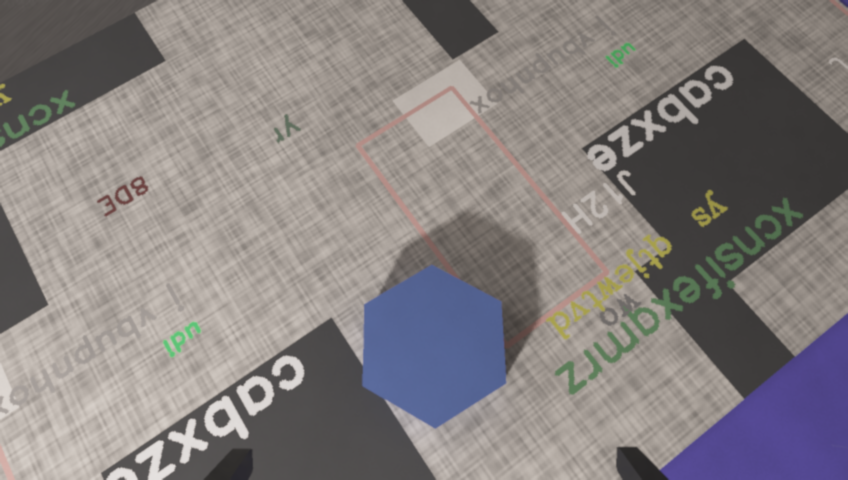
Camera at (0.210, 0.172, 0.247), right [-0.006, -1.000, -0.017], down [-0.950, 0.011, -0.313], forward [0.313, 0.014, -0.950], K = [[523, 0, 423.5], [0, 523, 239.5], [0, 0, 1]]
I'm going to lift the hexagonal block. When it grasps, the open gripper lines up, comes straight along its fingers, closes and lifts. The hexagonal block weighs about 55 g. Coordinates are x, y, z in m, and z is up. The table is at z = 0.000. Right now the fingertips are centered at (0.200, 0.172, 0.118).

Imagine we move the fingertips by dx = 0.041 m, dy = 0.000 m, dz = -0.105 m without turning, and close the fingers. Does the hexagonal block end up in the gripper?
Yes

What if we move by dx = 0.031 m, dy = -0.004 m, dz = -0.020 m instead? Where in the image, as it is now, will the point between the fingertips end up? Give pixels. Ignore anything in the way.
(444, 333)

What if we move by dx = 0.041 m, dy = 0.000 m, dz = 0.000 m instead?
(431, 281)

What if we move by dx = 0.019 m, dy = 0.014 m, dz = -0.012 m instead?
(378, 374)

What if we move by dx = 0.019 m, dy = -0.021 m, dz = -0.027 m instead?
(504, 377)

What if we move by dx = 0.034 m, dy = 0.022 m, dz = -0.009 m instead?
(347, 317)

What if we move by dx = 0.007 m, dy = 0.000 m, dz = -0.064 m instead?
(433, 419)
